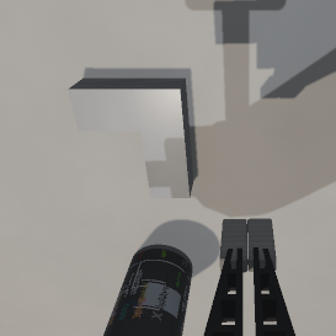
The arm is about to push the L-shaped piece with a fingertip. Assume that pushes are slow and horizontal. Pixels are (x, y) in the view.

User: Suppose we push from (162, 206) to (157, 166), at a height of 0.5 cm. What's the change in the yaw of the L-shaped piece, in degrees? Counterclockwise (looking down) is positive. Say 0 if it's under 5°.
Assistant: 0
